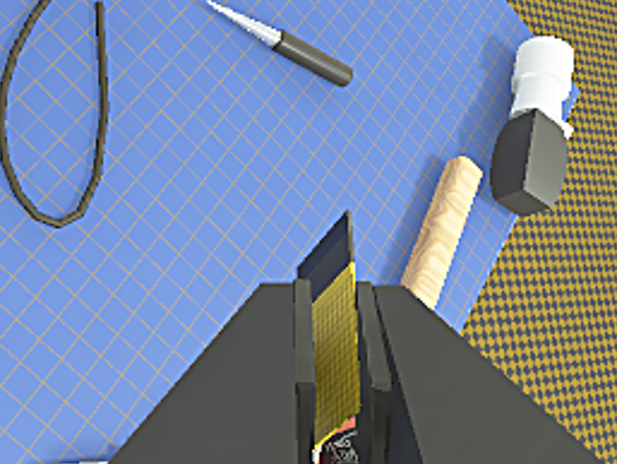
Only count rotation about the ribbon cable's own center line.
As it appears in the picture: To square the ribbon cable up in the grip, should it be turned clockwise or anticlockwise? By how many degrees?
27.8° anticlockwise

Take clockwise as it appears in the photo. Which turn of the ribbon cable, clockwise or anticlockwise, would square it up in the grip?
anticlockwise

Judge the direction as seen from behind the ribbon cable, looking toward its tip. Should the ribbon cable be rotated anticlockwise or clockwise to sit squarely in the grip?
anticlockwise

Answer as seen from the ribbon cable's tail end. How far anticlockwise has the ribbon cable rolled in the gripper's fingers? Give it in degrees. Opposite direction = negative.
-27.8
